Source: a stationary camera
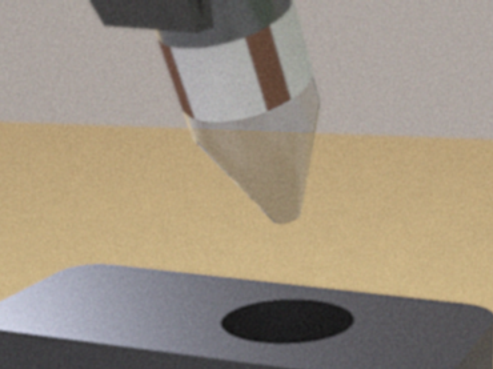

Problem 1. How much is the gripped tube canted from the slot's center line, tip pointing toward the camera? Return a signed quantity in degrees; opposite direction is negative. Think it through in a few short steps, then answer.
If it were straight, the gripped tube would be seen about 75° from end-on
It's seen about 59° from end-on
Its rear end leans 75 - 59 = 16° toward the camera, so its tip points away from the camera
Answer: -16

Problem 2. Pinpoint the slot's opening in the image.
(287, 320)

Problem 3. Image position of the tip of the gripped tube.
(286, 215)

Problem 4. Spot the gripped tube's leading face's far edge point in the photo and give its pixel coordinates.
(285, 207)

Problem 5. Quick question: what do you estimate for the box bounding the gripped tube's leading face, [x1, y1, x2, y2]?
[271, 206, 302, 224]

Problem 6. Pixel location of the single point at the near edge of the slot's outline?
(288, 344)

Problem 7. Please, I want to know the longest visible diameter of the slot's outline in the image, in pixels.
134 px

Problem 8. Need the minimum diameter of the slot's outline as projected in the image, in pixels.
45 px

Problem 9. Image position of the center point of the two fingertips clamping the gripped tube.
(217, 7)

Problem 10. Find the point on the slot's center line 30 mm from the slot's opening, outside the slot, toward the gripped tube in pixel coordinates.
(282, 140)

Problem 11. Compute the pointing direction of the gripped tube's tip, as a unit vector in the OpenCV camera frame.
[0.22, 0.78, 0.59]

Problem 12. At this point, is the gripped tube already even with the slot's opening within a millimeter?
no

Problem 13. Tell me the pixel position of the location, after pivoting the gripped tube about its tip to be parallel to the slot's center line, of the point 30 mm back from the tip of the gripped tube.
(280, 23)

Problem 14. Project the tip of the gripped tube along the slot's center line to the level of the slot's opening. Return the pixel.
(289, 322)

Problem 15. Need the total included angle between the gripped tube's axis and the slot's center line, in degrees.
21°
